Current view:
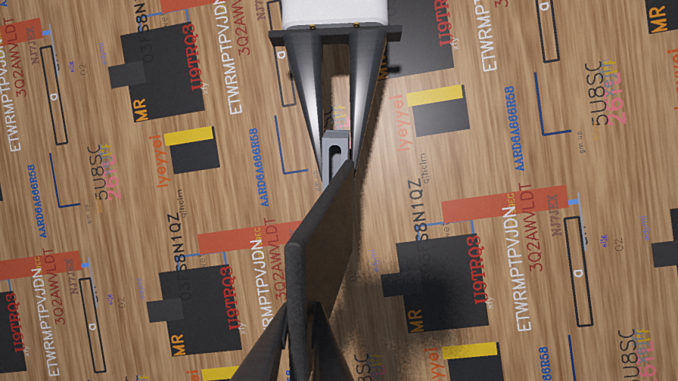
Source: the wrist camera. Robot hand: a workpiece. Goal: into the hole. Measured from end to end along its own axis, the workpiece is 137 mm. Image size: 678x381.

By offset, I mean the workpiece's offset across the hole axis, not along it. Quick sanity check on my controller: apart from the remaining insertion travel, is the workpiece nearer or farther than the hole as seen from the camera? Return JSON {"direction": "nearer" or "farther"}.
{"direction": "farther"}
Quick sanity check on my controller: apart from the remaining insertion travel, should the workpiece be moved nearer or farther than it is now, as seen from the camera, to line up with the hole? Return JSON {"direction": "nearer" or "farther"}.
{"direction": "nearer"}
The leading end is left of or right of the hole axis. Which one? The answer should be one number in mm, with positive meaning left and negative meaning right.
-11.4
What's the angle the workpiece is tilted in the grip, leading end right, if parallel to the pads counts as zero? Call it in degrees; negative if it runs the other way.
+11
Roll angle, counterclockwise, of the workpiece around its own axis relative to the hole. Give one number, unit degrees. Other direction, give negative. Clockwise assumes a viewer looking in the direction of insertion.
0
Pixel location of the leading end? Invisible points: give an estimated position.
(348, 206)
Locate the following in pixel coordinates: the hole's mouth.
(334, 194)
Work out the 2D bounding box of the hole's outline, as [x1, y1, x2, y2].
[328, 145, 341, 239]
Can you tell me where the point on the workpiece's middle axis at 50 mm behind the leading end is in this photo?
(335, 235)
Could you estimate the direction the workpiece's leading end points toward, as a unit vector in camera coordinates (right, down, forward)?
[0.18, -0.30, 0.94]
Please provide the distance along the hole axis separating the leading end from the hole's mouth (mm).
0.7 mm
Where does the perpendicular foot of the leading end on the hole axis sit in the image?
(334, 194)
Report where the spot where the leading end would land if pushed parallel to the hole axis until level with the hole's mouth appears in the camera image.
(348, 206)
